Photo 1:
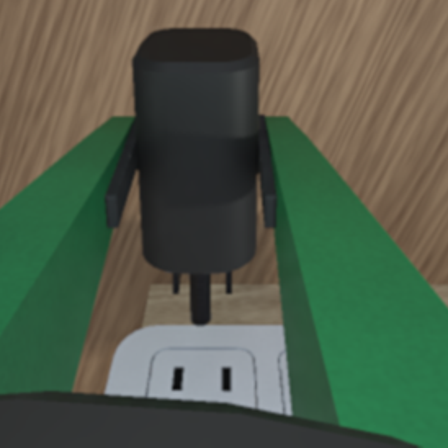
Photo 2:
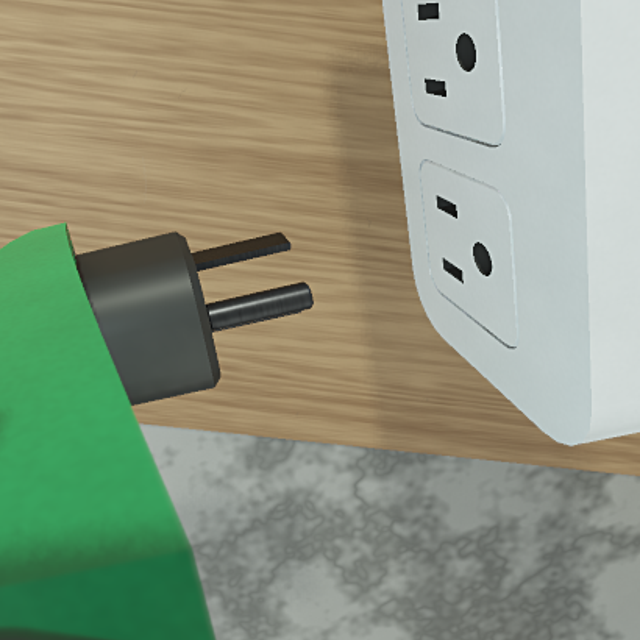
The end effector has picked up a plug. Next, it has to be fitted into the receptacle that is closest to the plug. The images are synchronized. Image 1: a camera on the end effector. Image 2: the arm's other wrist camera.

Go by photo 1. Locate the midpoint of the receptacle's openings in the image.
[201, 395]

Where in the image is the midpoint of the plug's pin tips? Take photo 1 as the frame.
[202, 301]

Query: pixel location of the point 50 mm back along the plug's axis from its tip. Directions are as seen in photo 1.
[198, 106]

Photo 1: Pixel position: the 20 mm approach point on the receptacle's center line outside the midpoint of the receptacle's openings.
[200, 332]

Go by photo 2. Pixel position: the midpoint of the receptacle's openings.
[464, 247]

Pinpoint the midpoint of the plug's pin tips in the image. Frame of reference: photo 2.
[300, 281]

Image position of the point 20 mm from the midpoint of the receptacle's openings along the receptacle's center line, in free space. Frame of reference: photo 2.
[351, 273]

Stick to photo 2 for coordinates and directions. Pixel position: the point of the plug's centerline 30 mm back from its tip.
[138, 318]

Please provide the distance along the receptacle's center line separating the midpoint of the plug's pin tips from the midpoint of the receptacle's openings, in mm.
29 mm

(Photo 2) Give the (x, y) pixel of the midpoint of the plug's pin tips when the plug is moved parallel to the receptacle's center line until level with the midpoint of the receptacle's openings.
[463, 244]

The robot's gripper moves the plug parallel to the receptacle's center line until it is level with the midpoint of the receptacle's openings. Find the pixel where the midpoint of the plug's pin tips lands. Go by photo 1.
[203, 395]

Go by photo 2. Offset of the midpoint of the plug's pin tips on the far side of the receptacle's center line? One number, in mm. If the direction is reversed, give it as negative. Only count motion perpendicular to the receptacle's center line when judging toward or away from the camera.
0

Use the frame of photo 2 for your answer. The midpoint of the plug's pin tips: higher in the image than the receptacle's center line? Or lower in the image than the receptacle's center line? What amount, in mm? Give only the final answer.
Higher, 1 mm

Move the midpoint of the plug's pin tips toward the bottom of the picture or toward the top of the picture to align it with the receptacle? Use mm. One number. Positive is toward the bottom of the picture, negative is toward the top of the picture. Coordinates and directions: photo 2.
1
